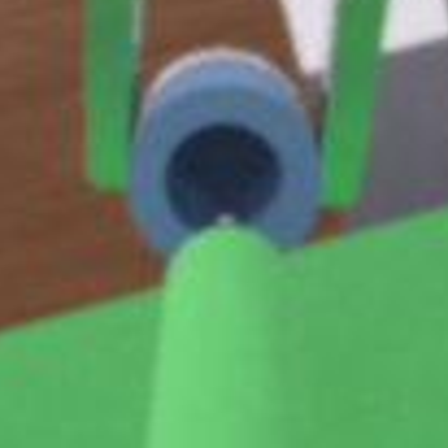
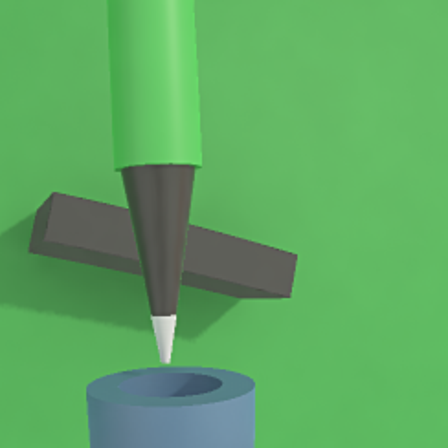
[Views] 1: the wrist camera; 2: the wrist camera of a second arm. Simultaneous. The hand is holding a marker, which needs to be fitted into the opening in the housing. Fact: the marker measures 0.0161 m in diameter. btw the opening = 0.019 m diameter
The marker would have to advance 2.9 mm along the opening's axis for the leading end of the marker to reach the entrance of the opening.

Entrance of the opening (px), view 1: (224, 181)
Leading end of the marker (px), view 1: (226, 221)
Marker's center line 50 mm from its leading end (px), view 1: (229, 316)
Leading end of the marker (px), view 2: (165, 362)
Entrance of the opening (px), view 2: (170, 384)
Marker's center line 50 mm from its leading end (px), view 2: (154, 99)
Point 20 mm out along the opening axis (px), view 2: (166, 274)
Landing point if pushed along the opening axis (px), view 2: (165, 377)
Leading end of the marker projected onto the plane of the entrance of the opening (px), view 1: (226, 217)

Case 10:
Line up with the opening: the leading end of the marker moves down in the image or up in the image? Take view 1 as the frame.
Up

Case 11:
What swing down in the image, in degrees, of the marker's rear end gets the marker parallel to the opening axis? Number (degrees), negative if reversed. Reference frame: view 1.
0

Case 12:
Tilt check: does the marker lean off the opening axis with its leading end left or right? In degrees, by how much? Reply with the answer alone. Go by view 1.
0°
